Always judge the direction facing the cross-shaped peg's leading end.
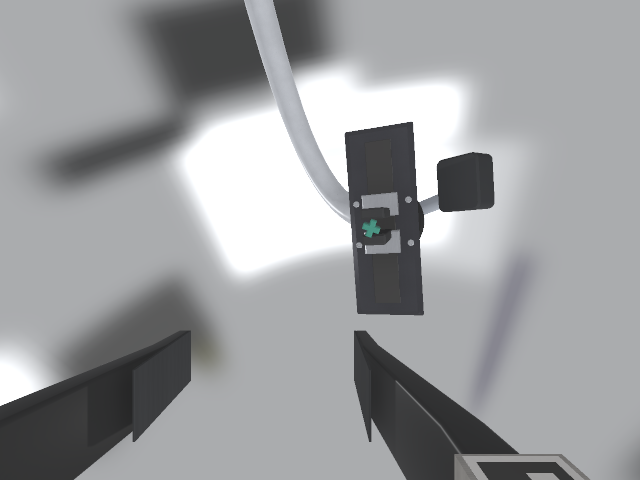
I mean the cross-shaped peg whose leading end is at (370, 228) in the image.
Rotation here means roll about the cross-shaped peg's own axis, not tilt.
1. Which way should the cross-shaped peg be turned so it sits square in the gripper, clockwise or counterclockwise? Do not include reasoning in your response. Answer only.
Counterclockwise

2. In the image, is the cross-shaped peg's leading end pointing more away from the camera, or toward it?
Toward

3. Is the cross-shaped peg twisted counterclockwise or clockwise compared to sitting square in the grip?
Clockwise
